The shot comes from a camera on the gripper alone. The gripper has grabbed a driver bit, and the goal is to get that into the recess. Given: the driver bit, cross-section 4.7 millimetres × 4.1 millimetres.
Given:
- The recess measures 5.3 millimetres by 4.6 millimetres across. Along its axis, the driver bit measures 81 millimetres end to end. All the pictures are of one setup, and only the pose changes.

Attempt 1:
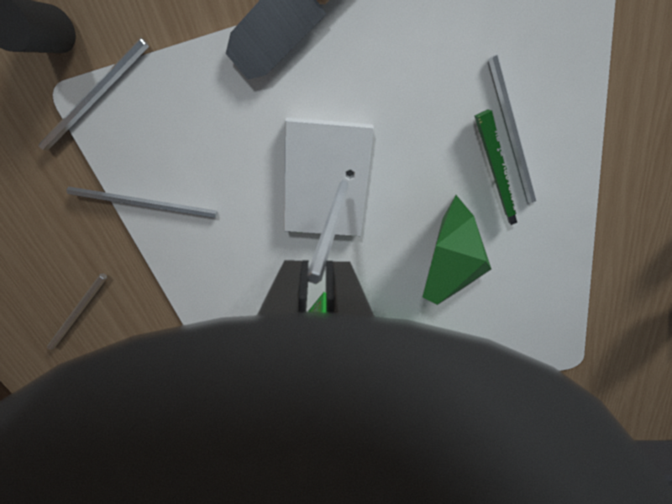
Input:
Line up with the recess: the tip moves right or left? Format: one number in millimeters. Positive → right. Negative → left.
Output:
4
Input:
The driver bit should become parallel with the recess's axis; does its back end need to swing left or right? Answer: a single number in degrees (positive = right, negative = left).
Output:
8
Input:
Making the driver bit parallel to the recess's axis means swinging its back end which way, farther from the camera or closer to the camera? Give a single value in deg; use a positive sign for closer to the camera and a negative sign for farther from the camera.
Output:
1
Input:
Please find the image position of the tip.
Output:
(344, 184)
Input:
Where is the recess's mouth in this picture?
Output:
(350, 174)

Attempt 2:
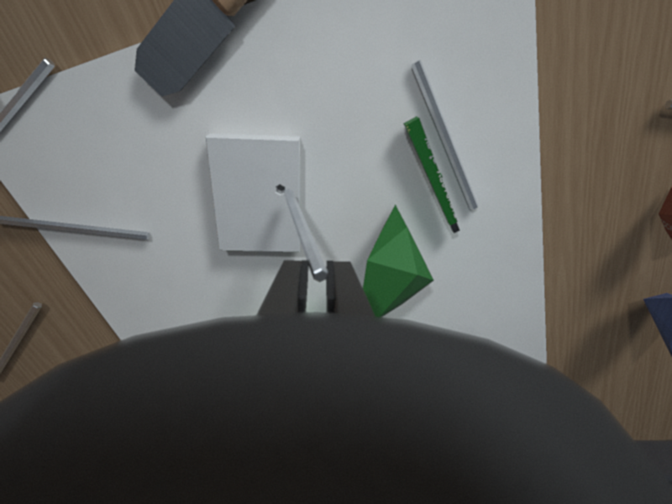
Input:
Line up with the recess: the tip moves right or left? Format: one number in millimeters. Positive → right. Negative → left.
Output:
-4
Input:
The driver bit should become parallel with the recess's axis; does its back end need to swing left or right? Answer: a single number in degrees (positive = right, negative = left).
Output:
-11
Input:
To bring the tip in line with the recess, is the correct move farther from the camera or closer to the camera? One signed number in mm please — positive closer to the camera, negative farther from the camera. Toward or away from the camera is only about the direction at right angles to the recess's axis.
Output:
-2
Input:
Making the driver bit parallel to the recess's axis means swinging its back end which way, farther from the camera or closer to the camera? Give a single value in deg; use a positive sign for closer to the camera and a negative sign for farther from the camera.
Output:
-4
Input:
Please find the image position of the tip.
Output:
(288, 193)
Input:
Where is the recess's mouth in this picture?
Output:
(280, 189)
